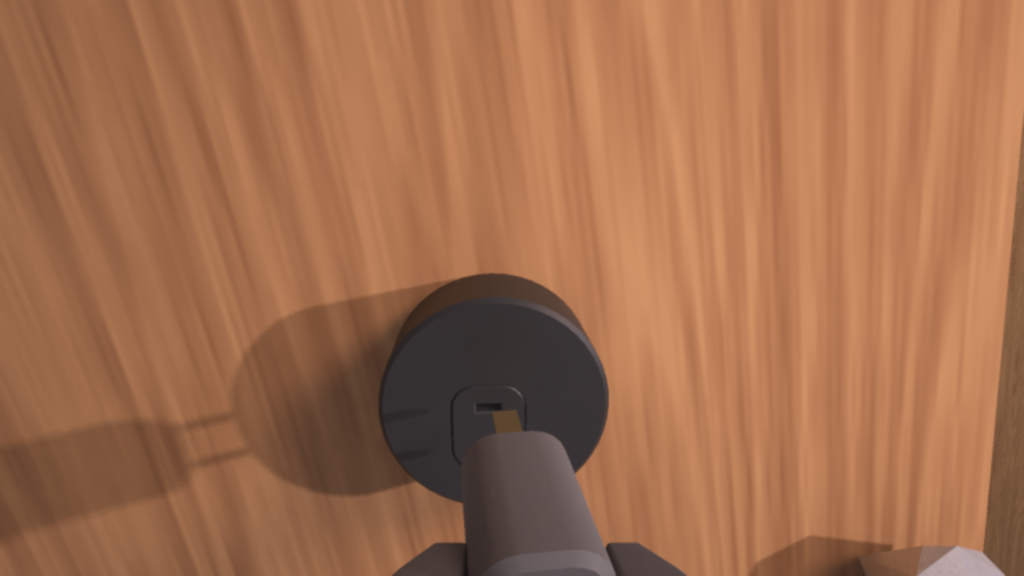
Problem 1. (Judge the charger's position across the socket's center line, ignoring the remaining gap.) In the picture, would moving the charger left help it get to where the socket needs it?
Yes
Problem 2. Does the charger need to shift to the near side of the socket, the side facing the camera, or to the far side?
far
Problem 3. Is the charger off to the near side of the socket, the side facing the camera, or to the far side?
near
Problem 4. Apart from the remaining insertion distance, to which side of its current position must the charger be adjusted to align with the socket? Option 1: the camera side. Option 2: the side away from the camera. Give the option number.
2
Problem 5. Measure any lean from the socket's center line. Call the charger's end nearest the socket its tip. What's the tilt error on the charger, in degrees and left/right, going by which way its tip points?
4° left
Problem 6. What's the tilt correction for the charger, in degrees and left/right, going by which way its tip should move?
4° right
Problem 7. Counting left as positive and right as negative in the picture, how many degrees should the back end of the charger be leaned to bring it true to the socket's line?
4°
